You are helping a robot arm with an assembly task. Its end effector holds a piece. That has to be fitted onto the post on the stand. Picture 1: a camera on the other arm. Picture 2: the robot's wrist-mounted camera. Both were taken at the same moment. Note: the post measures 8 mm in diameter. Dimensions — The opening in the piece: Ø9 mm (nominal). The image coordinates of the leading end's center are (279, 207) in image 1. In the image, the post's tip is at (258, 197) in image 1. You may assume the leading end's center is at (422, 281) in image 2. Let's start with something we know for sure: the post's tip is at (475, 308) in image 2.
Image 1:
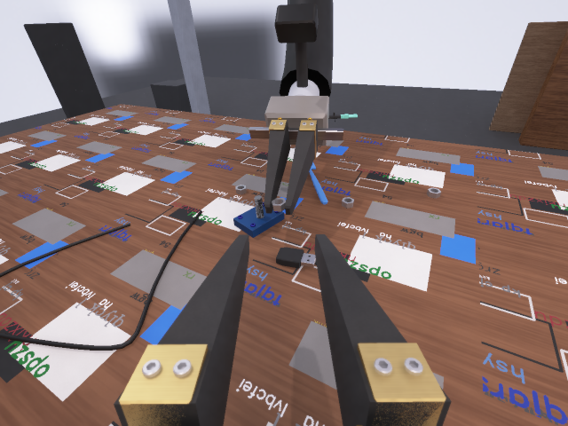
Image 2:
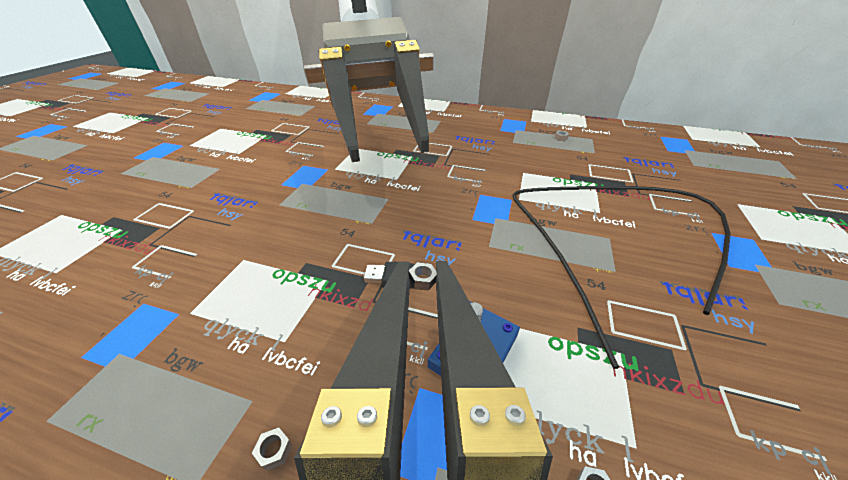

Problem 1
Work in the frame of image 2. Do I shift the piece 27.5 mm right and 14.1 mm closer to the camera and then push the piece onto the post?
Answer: No. Tilt the piece's back end 4° left, pivoting on its leading end. Then make that move, and push it straight on.
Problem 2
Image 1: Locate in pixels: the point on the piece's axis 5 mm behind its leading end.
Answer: (278, 203)
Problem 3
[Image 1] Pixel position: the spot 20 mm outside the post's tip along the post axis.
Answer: (256, 179)
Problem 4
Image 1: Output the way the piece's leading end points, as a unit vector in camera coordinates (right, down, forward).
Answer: [0.12, 0.81, 0.57]
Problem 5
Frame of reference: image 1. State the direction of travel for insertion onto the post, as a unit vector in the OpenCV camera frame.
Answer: [0.04, 0.82, 0.57]
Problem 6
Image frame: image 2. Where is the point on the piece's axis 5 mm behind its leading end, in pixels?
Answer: (423, 274)
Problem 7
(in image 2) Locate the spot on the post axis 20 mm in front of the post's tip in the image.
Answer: (479, 281)
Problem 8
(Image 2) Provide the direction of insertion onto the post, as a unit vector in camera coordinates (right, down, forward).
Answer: [0.00, 0.75, 0.67]
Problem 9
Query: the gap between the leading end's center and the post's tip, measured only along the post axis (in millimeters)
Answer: 0.7 mm
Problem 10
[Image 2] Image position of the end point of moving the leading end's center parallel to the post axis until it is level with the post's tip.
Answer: (422, 281)
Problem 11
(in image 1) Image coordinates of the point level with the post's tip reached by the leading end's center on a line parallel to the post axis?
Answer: (279, 208)
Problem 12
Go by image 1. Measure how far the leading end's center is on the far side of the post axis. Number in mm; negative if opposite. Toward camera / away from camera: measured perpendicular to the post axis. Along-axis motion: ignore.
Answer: -23.7
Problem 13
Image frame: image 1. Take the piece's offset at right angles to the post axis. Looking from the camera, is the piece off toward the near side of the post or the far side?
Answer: Near side
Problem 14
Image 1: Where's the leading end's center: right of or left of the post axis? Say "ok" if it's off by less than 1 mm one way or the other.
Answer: Right
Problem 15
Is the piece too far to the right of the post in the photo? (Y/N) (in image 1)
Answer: Y
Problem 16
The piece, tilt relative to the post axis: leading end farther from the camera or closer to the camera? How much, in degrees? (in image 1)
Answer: 0°
